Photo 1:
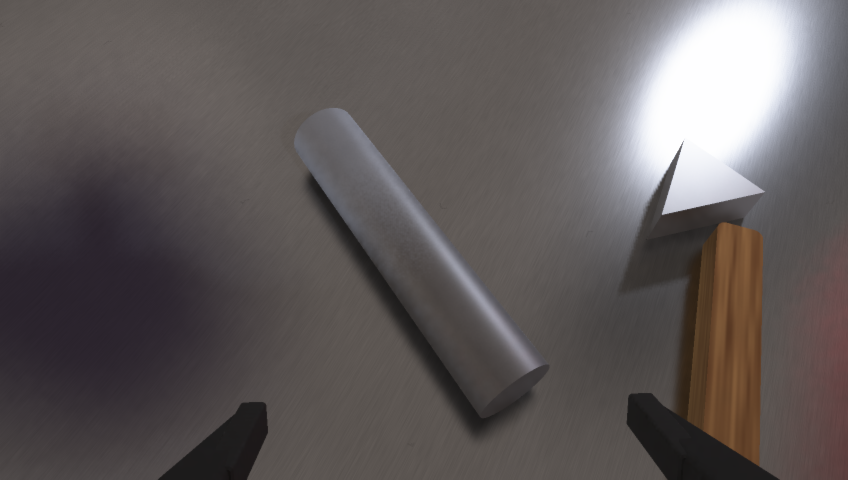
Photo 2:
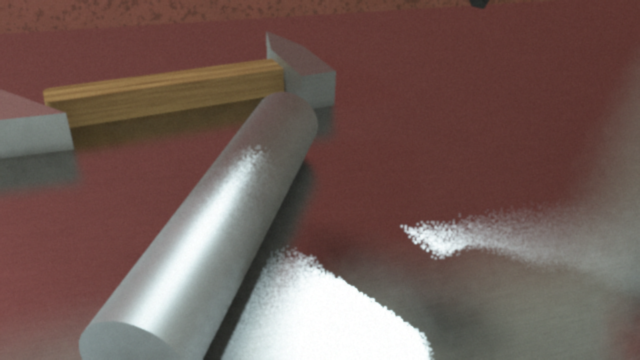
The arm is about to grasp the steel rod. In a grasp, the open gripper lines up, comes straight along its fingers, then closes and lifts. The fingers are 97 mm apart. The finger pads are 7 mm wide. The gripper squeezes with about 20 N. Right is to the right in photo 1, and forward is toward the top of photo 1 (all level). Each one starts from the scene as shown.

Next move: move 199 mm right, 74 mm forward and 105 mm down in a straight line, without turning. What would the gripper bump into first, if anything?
The hammer

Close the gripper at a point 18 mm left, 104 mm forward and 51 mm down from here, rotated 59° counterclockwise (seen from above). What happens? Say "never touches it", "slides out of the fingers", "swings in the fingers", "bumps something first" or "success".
never touches it

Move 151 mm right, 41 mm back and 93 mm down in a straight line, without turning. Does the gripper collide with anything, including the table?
Yes

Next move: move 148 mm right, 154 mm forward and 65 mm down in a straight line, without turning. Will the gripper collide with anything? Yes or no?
No
